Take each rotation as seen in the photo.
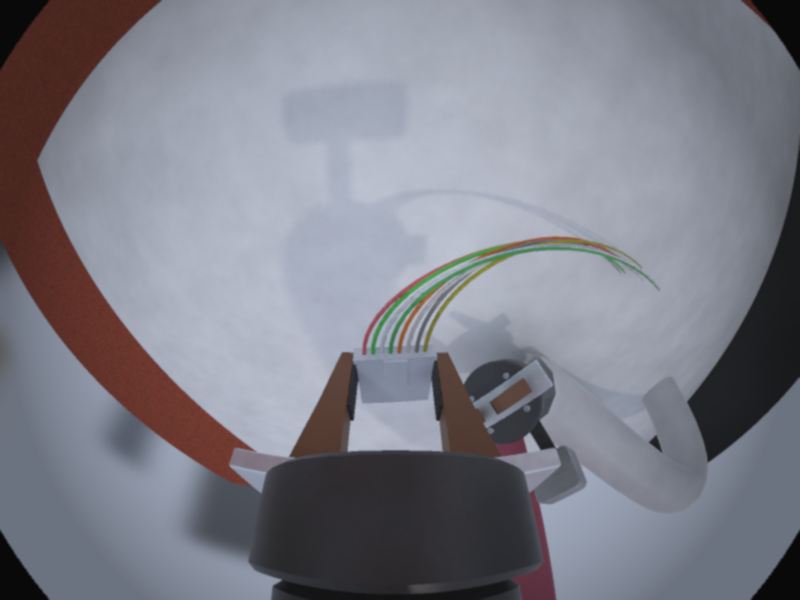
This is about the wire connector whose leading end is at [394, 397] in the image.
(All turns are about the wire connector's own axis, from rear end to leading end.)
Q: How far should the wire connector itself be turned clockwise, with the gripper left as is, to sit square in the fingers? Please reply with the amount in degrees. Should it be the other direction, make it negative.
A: 4
